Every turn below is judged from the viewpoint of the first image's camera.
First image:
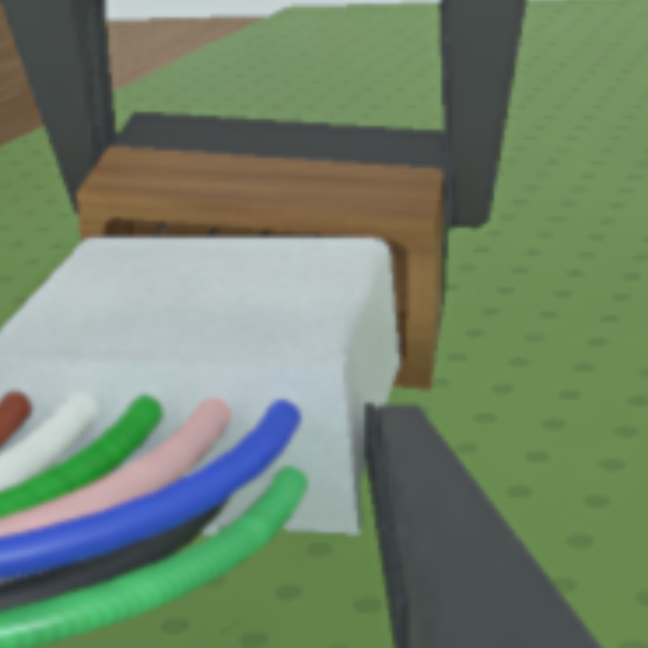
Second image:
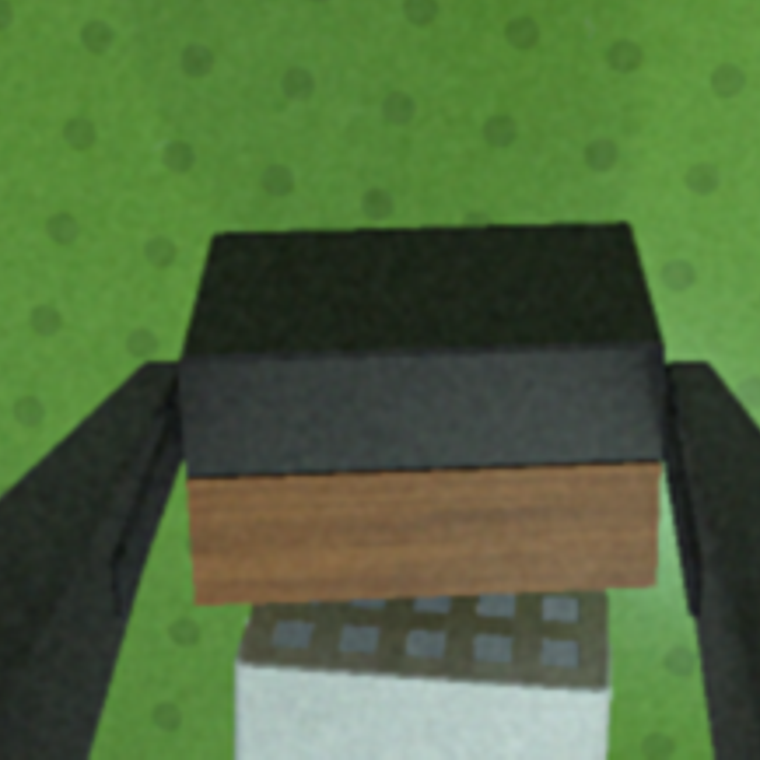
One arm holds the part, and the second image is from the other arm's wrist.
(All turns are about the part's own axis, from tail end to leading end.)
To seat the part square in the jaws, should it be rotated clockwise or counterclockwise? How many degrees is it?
clockwise, 5°

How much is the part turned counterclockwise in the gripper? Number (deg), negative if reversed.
5
